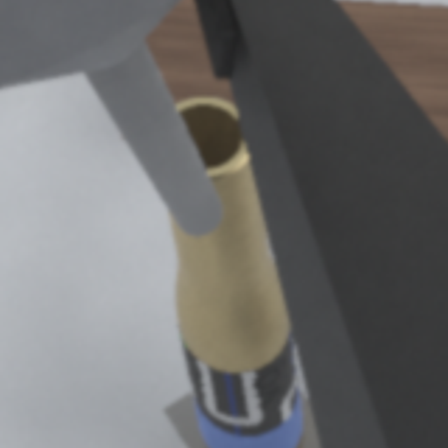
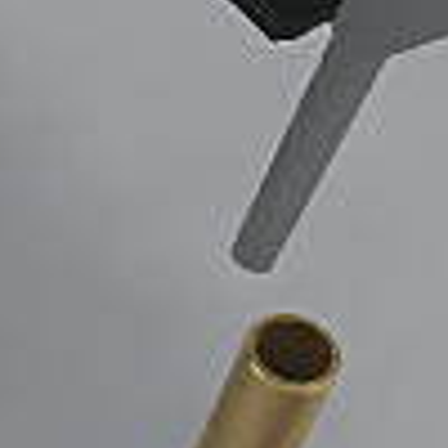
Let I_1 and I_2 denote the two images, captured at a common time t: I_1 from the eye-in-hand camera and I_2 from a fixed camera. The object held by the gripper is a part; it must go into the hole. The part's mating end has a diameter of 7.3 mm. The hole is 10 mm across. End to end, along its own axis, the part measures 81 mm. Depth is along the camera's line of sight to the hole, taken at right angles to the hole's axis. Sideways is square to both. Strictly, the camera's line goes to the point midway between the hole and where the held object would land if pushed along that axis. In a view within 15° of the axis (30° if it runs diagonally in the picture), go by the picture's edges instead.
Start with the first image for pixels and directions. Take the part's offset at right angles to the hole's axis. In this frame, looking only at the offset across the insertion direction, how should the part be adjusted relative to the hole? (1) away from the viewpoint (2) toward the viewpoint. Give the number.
1
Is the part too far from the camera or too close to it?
Too close to the camera, by 12.9 mm.
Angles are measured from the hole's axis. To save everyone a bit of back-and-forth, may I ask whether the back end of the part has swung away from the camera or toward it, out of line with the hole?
Toward
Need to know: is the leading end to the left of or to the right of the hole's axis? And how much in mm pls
2.1 mm left
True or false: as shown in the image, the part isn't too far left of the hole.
False
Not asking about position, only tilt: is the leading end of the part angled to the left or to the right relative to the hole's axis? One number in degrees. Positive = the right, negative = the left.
10
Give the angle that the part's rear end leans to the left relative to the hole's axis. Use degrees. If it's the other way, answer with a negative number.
10
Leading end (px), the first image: (198, 212)
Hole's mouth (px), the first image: (203, 136)
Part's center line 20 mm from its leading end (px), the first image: (149, 121)
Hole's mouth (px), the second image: (293, 350)
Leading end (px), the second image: (252, 257)
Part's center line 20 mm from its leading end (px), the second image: (312, 138)
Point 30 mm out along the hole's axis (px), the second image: (366, 197)
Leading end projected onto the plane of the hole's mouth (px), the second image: (244, 273)
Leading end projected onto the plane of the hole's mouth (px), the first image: (201, 228)
